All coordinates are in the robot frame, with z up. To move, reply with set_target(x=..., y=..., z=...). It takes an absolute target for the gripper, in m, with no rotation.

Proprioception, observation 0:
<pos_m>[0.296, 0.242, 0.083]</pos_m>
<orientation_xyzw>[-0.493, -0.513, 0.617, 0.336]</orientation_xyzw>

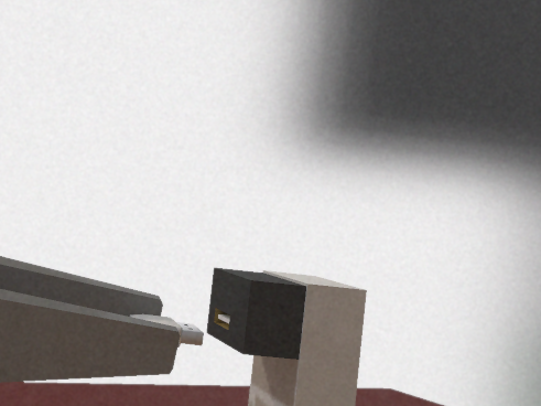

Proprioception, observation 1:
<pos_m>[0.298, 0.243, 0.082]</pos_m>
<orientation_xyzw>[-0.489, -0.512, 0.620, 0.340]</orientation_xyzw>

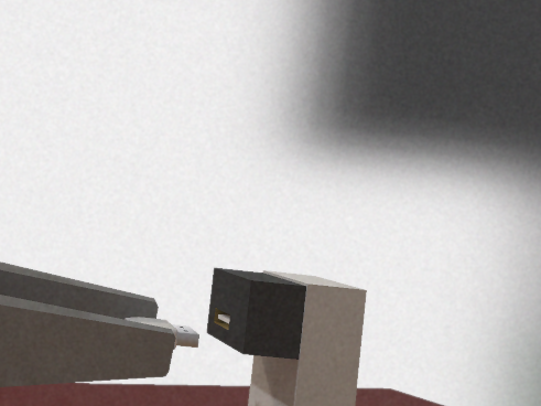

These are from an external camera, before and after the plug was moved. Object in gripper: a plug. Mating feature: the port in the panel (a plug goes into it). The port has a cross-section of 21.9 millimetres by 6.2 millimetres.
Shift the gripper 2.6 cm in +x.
set_target(x=0.324, y=0.243, z=0.082)

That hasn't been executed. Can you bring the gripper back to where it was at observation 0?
set_target(x=0.296, y=0.242, z=0.083)
